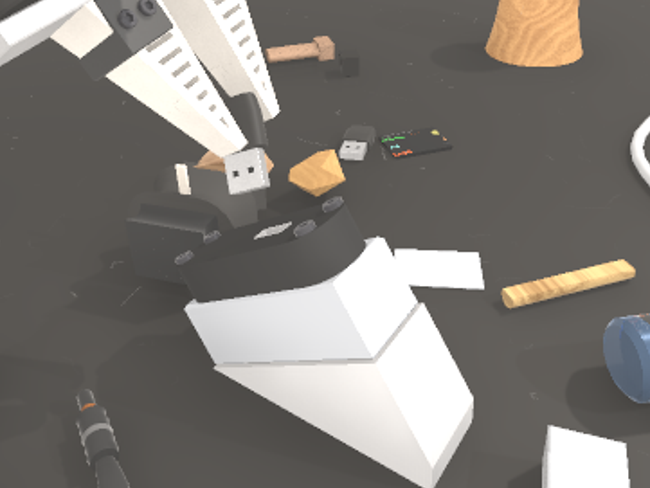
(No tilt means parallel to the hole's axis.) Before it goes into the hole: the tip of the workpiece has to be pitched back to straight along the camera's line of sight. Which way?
Away from the lens
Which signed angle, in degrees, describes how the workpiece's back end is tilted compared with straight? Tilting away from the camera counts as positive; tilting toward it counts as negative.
+16.5°
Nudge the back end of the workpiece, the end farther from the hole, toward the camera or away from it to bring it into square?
Toward the camera
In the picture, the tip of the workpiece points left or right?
left
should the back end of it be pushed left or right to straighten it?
left
